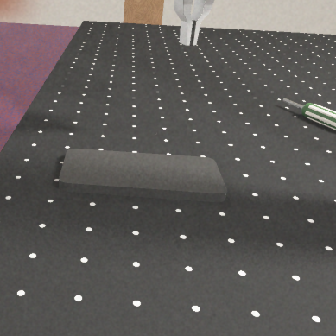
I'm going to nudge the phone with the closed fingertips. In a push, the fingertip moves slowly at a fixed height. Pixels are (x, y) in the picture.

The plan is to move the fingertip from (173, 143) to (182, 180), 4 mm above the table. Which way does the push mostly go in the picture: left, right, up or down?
down

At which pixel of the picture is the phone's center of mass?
(140, 173)

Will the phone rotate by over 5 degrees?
Yes
